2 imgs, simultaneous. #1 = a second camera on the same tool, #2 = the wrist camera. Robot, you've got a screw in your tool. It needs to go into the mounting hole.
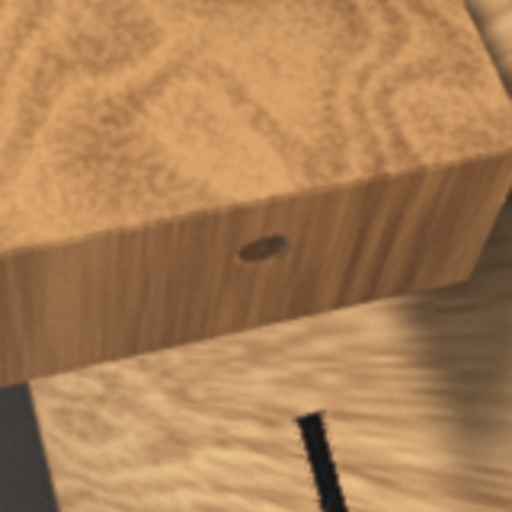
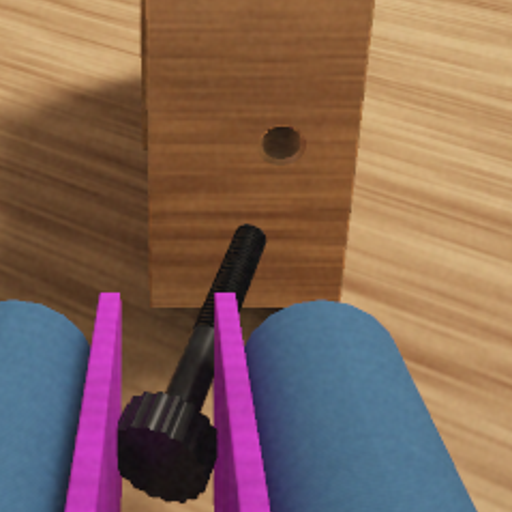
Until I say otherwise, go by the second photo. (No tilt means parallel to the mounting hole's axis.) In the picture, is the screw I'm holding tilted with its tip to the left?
No

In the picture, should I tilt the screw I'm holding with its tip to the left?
Yes

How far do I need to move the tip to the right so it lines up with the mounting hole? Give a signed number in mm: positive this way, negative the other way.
4
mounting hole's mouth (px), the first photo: [263, 253]
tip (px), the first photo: [308, 414]
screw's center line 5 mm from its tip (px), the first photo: [324, 472]
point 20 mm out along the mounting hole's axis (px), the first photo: [343, 464]
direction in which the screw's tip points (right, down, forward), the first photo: [-0.26, -0.96, 0.04]
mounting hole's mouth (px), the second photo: [281, 145]
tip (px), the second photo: [251, 236]
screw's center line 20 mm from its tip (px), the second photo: [175, 419]
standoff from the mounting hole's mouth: 13 mm
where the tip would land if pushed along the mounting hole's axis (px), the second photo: [240, 146]
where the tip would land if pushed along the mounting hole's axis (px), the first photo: [257, 279]
